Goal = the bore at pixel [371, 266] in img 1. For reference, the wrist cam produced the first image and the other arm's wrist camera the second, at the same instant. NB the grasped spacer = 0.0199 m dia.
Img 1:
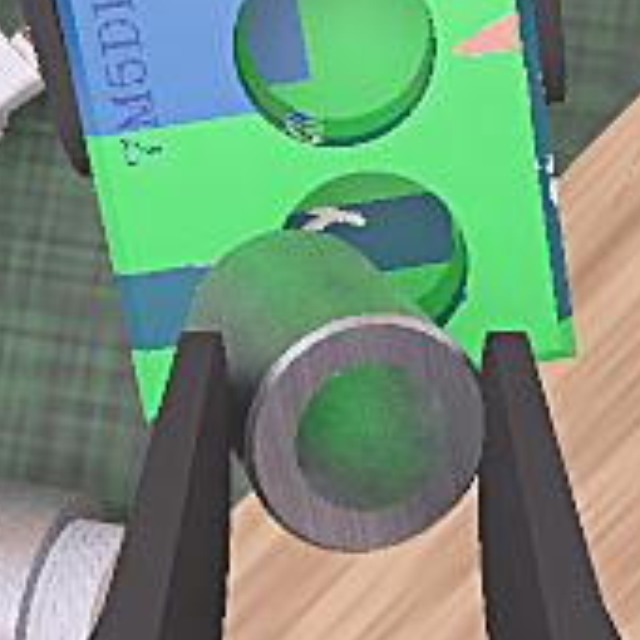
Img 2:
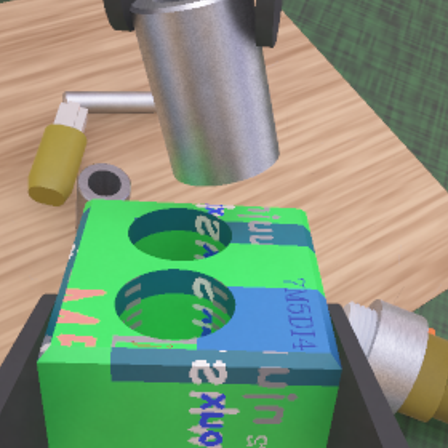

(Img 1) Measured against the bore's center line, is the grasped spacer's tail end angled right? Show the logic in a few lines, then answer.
Leading end at (290, 331)
20 mm back along its center line: (342, 400)
If it were straight, that would be at (281, 405)
The difference has a component of 61.3 px right
At about 12.14 px/mm, that's 61.3 / 12.14 = 5.0 mm
Its tail end leans asin(5.0 / 20) = 14° that way, so its leading end points left
So: Yes
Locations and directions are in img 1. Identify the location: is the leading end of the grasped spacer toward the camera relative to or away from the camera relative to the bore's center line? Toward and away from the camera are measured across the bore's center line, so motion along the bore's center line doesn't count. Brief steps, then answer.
Img 1: leading end at (290, 331), bore at (371, 266)
Img 2: leading end at (226, 161), bore at (180, 232)
Let g be the gap along the axis, d the offset away from img 1's camera, and s the offset to the right in img 1
s ≈ -7.7 mm
In img 1 it looks 5.8 mm out along the axis: 0.27 g + 0.96 d + 0.08 s = 5.8
In img 2 it looks 13.2 mm out along the axis: 0.86 g + 0.49 d + 0.12 s = 13.2
Solving: g = 15.0 mm, d = 2.5 mm
So: Away
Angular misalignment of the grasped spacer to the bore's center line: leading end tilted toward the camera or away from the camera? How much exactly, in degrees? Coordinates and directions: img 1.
Away, 1°
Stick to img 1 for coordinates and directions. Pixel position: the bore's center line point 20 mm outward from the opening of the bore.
(373, 325)
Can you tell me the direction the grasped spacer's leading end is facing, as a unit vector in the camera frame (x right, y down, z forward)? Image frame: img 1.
[-0.31, -0.27, 0.91]
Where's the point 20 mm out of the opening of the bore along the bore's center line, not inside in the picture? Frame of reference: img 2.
(182, 134)
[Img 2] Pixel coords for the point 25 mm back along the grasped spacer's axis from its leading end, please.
(195, 19)
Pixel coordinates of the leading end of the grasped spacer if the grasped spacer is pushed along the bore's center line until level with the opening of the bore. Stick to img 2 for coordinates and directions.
(222, 232)
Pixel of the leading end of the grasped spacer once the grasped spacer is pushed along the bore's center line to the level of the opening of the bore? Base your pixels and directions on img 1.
(295, 286)
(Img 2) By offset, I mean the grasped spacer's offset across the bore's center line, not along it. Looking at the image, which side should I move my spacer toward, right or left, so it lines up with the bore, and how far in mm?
Left, 8.0 mm
